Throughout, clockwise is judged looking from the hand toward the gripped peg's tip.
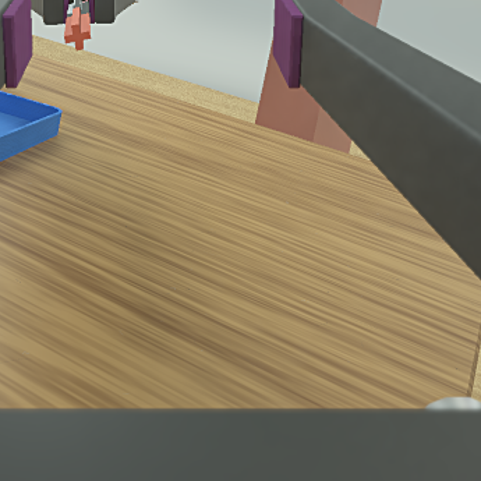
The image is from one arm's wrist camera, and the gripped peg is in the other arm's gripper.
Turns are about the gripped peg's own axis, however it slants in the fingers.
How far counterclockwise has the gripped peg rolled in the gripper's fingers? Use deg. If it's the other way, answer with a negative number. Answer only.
-10
